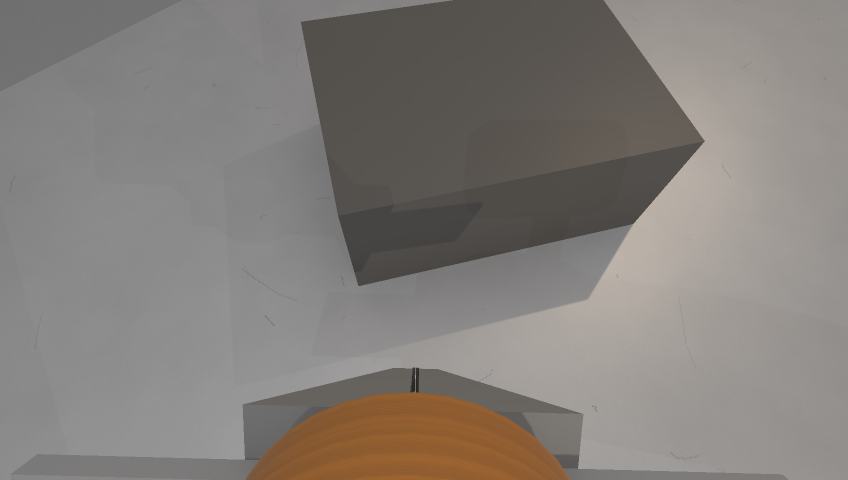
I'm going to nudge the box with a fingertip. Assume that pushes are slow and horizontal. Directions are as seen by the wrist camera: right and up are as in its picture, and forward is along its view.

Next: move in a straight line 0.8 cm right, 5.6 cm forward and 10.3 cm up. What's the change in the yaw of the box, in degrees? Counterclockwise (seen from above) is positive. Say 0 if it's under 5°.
-26
